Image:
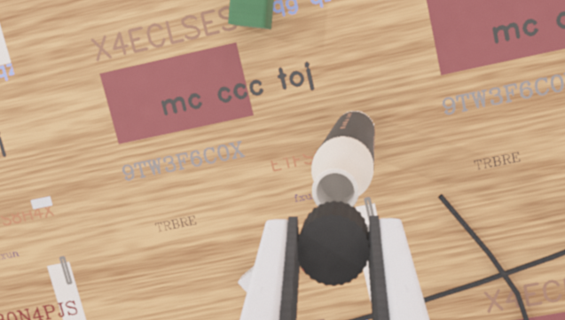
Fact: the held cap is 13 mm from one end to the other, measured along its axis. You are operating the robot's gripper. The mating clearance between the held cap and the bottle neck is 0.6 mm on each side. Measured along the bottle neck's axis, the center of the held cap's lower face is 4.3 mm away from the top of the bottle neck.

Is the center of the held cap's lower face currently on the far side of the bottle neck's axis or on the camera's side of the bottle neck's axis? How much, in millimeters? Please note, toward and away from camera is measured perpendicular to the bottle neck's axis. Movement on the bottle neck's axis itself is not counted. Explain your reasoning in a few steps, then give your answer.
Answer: Leading end at [335, 233], bottle neck at [335, 191]
Gap along the axis ≈ 4.3 mm
Pushed straight on, it lands at [336, 227]
Its miss has a component of 34.5 px away from the camera
Scale that way ≈ 3.67 px/mm
Offset = 34.5 / 3.67 = 9.4 mm
Final answer: Far side, 9.4 mm

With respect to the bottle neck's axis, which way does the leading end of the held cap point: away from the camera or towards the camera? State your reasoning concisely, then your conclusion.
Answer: If it were straight, the held cap would be seen about 19° from end-on
It's seen about 17° from end-on
Its back end leans 19 - 17 = 2° towards the camera, so its leading end points away from the camera
Final answer: Away
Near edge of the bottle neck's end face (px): [341, 169]
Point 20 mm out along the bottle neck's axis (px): [328, 214]
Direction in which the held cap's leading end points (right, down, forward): [0.03, -0.11, 0.99]
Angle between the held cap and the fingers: 29°
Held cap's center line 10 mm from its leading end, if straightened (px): [331, 247]
